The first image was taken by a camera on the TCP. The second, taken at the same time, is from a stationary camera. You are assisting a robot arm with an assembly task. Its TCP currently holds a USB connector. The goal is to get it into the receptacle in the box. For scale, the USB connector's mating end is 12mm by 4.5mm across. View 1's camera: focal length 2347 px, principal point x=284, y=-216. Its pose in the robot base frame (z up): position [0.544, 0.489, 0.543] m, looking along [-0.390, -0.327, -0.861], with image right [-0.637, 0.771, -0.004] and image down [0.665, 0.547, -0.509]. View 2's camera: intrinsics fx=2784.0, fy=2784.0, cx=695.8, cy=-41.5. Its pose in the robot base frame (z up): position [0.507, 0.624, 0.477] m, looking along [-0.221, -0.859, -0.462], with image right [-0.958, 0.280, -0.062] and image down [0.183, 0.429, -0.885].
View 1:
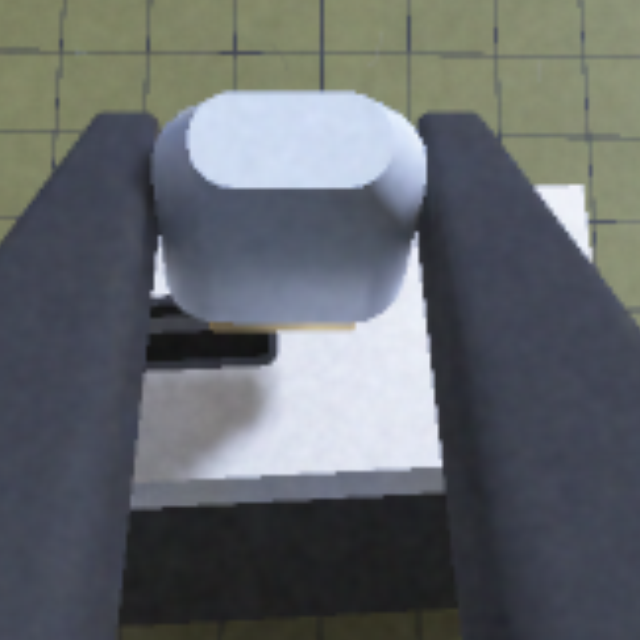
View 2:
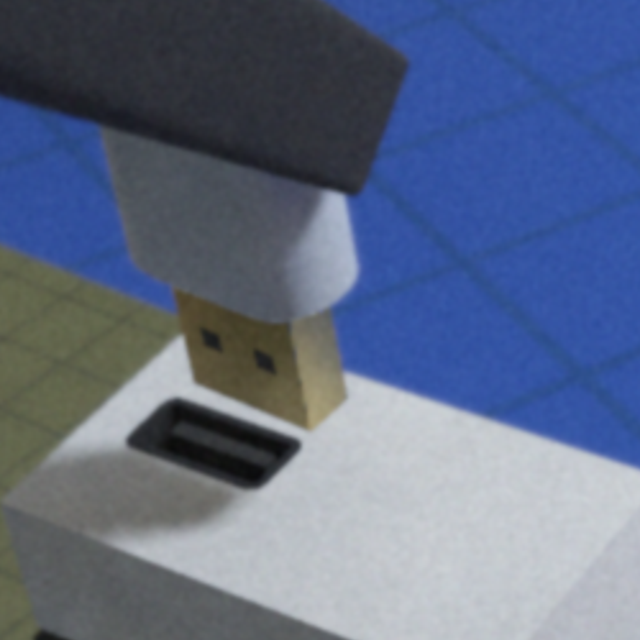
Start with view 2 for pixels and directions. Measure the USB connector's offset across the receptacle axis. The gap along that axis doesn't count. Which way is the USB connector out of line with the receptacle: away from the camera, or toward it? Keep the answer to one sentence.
It is out of line toward the camera.
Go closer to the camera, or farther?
Farther.
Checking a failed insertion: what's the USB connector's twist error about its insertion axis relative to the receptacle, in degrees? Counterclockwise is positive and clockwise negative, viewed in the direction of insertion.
-3°
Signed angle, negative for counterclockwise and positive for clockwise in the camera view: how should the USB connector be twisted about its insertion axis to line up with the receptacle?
-3°
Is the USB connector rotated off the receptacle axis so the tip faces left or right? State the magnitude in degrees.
Left, 1 degree
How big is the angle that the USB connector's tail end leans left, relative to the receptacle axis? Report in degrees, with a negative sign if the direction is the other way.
-1
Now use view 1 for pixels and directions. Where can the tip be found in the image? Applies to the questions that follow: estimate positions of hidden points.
x=282, y=304
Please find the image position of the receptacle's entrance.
x=195, y=331
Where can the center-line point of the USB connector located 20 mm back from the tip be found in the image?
x=286, y=238
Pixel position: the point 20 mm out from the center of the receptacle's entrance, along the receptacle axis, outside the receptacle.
x=186, y=272
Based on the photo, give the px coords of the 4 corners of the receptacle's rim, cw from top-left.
x=122, y=307, x=266, y=299, x=268, y=355, x=124, y=363
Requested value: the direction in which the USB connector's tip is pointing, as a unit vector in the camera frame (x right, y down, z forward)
[-0.01, 0.45, 0.89]
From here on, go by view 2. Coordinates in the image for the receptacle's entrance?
x=213, y=443
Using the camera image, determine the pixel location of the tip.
x=270, y=392
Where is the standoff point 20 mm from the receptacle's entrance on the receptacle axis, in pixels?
x=161, y=238
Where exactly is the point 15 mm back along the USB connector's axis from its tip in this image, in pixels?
x=236, y=233
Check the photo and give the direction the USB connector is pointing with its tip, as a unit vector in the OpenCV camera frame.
[0.09, 0.85, 0.52]
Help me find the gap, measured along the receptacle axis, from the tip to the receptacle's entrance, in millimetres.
7.7 mm
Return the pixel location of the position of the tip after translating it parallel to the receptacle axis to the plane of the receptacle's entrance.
x=288, y=469
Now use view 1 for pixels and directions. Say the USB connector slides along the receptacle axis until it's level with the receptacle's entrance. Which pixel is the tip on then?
x=282, y=326
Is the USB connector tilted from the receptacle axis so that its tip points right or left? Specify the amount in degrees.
Left, 1 degree
